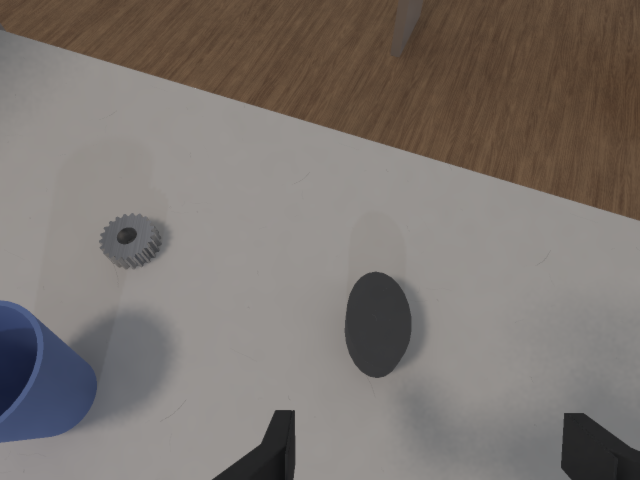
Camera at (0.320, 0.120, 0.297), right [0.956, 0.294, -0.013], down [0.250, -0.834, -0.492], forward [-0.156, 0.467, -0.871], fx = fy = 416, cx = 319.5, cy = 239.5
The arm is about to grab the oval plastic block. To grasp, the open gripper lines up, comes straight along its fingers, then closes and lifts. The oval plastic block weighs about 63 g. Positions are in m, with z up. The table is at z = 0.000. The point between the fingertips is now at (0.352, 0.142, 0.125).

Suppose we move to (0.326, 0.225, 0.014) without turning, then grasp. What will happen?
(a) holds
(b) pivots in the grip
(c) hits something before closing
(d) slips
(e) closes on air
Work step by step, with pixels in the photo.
Open fingertips: (307, 313) and (447, 314)
Their height above the table: 0.014 m
Way in: clear.
The fingers overlap it by 0.029 m from their tips.
Width at the pads: 0.042 m
Once gripped, the pads press on it head-on.
Weight: about 63 g
Center of mass: (376, 324)
The pads can hold that.
Answer: a

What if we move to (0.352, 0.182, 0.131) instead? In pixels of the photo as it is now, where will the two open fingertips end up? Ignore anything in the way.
(325, 332) and (571, 334)

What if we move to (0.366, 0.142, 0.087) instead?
(329, 453) and (552, 456)
